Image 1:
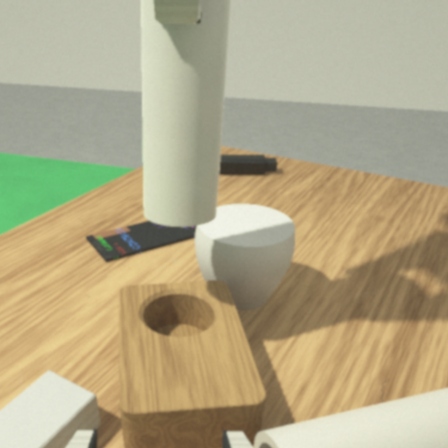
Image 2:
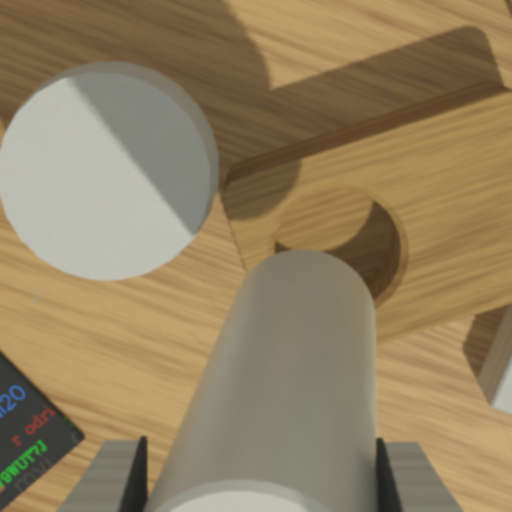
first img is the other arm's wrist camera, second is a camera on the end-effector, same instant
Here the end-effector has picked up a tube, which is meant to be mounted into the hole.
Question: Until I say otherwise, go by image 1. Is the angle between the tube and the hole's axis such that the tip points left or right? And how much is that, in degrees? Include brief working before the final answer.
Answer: Tip at (180, 213)
50 mm back along its center line: (183, 68)
If it were straight, that would be at (180, 70)
The difference has a component of 3.3 px right
At about 3.06 px/mm, that's 3.3 / 3.06 = 1.1 mm
Its back end leans asin(1.1 / 50) = 1° that way, so its tip points left
=> left, 1°
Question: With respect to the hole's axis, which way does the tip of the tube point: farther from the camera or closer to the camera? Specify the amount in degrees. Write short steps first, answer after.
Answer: If it were straight, the tube would be seen about 65° from end-on
It's seen about 71° from end-on
Its back end leans 71 - 65 = 6° farther from the camera, so its tip points closer to the camera
=> closer, 6°
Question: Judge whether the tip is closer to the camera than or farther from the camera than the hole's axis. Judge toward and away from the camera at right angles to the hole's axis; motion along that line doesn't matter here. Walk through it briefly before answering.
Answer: Image 1: tip at (180, 213), hole at (178, 311)
Image 2: tip at (303, 318), hole at (338, 253)
Let g be the gap along the axis, d the offset away from image 1's camera, and s the offset to the right in image 1
s ≈ 0.4 mm
In image 1 it looks 37.4 mm out along the axis: 0.8 g + 0.6 d = 37.4
In image 2 it looks -9.7 mm across the axis (right is positive): -1.0 d + 0.05 s = -9.7
Solving: g = 39.5 mm, d = 9.7 mm
=> farther
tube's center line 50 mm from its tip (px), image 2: (279, 438)
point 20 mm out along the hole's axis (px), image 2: (344, 279)
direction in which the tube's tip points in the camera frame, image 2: [0.10, -0.19, 0.98]
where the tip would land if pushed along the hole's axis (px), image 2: (296, 259)
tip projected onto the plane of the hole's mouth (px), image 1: (179, 297)
